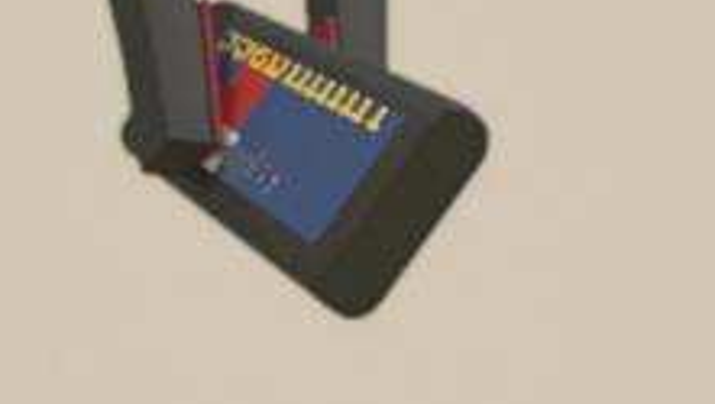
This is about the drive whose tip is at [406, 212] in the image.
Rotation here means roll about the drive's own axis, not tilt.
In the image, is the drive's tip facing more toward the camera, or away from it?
toward
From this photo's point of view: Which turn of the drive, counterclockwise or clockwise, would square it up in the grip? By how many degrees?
counterclockwise, 27.6 degrees
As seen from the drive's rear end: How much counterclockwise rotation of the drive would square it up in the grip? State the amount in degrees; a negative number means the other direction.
-27.6
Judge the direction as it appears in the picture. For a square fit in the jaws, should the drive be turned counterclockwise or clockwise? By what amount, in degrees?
counterclockwise, 27.6 degrees
